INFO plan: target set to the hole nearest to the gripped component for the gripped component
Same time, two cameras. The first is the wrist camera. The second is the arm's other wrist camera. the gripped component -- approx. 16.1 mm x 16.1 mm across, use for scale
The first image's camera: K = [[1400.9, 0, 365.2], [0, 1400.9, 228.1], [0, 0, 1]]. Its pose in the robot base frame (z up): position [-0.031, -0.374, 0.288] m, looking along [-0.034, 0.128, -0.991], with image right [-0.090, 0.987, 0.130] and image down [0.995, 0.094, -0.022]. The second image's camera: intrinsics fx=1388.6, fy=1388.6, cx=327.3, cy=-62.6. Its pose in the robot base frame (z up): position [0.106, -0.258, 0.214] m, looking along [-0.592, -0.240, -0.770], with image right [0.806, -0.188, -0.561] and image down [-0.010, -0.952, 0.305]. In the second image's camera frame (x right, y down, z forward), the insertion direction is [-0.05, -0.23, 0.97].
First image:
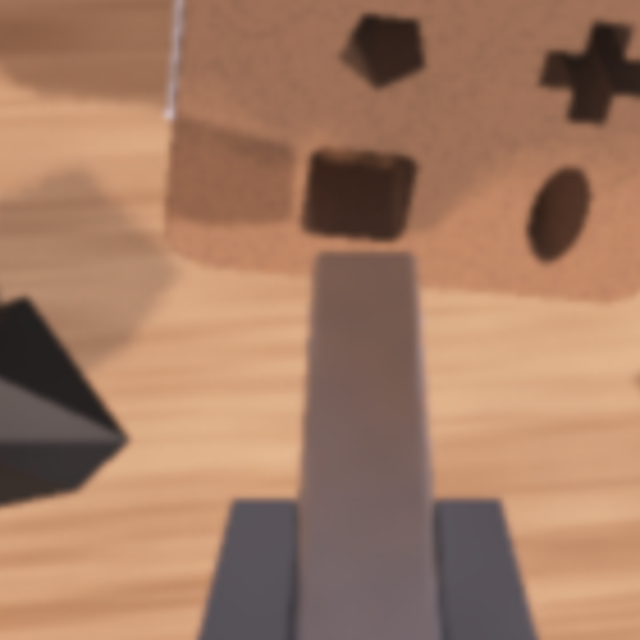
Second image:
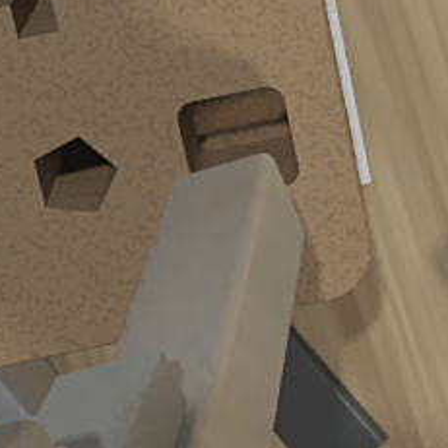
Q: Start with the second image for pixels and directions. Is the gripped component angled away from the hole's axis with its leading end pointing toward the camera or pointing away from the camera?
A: toward
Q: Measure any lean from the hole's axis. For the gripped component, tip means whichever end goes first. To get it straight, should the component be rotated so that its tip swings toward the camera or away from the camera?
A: Away from the camera
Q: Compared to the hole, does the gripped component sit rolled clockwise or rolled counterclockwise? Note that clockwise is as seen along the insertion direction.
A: counterclockwise
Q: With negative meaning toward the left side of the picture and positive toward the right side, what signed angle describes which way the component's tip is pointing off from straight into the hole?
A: +7°
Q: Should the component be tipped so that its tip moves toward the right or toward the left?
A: Its tip should move toward the left.
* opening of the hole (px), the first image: (358,196)
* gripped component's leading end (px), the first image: (365,296)
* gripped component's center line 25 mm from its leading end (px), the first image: (365,388)
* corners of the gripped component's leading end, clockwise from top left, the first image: (311,250), (417,250), (416,339), (314,340)
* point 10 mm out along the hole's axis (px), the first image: (360,231)
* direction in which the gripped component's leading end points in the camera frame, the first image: [0.00, -0.47, 0.88]
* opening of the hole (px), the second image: (238,144)
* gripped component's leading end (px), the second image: (239,209)
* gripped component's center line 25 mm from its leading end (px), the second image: (215,304)
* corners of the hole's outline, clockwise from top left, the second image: (173,104), (281,83), (302,183), (196,204)
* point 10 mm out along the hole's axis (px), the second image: (238,167)
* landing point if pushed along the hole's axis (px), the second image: (241,143)
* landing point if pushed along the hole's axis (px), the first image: (357,198)
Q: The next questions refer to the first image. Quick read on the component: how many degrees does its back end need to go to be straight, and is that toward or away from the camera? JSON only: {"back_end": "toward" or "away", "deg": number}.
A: {"back_end": "away", "deg": 8}
